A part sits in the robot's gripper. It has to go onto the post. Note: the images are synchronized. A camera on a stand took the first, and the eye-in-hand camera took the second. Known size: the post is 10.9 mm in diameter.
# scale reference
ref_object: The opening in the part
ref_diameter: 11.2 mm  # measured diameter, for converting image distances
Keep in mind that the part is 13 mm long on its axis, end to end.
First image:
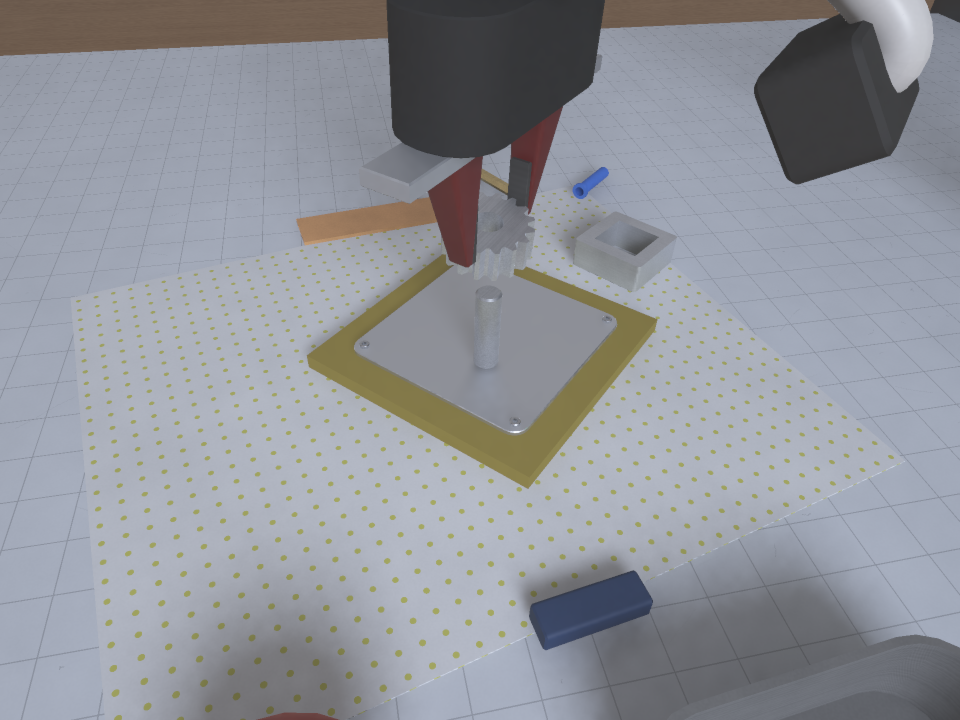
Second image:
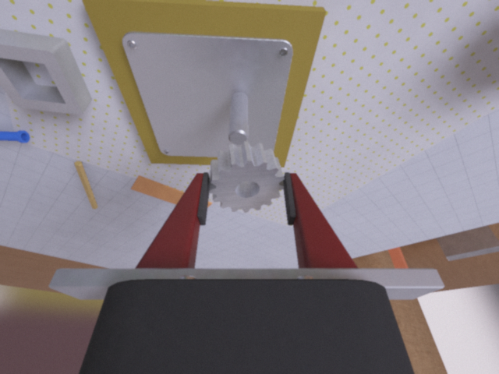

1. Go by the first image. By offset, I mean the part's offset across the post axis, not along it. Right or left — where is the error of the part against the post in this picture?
Left

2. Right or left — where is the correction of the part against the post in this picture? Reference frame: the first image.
Right

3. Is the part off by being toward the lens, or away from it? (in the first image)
Toward the lens, 3.0 mm.

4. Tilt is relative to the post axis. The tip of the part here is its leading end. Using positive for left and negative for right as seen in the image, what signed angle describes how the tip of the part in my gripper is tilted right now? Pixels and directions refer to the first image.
2°

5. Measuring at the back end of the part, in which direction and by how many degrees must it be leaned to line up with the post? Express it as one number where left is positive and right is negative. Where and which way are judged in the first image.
+2°

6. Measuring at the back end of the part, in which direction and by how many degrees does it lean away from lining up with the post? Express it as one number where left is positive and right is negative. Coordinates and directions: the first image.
-2°

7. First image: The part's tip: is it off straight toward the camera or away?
Away, by 9°.

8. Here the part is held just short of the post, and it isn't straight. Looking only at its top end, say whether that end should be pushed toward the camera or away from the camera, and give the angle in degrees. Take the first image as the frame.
Away from the camera, 9°

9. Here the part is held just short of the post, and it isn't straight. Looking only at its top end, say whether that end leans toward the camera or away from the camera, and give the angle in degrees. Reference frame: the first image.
Toward the camera, 9°
